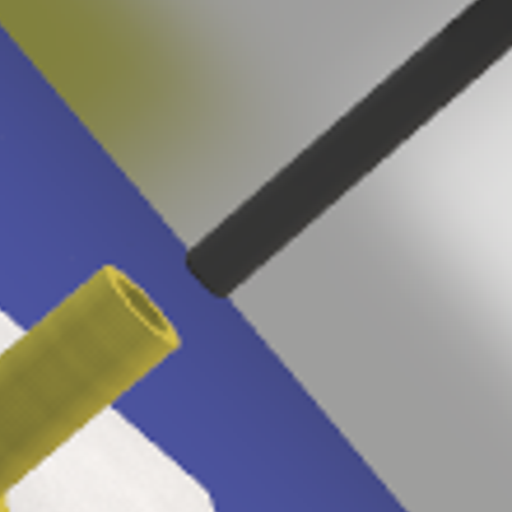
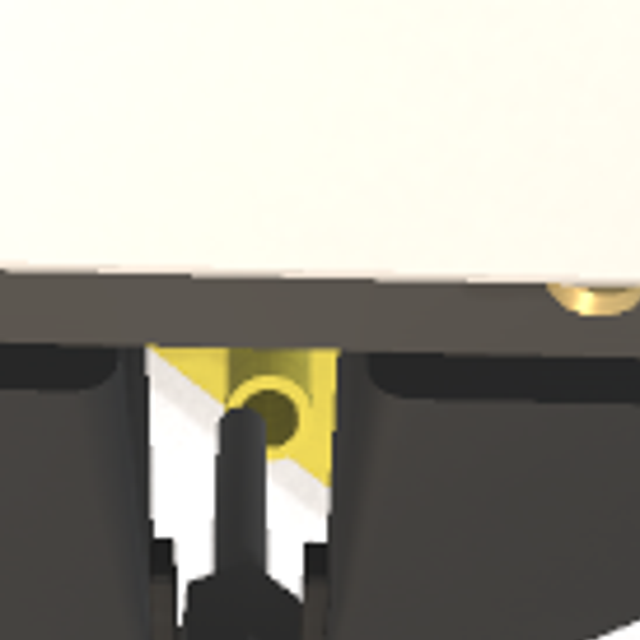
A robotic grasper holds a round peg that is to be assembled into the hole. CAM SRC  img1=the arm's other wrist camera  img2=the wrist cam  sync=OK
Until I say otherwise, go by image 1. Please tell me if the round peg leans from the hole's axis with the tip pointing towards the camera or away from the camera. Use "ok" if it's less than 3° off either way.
ok
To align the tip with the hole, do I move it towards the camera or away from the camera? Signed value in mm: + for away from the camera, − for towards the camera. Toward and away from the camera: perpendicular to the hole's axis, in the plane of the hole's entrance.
+2.6
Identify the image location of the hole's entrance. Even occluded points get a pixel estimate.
(142, 305)
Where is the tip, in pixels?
(201, 279)
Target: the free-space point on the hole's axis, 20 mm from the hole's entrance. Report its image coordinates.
(338, 138)
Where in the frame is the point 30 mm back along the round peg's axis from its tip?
(499, 18)
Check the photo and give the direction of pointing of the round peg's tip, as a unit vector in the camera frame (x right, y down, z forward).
[-0.76, 0.65, 0.05]
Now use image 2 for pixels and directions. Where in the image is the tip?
(241, 428)
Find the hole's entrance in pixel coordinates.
(268, 419)
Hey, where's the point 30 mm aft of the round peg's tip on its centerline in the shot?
(239, 600)
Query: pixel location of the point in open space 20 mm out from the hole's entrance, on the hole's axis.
(270, 529)
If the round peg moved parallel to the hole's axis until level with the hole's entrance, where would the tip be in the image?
(242, 402)
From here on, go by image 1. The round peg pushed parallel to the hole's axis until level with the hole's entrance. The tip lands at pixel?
(149, 323)
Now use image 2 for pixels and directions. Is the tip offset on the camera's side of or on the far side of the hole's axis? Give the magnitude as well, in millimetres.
camera's side, 1.6 mm
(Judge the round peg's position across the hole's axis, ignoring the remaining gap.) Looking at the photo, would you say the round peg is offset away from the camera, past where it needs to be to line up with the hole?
No
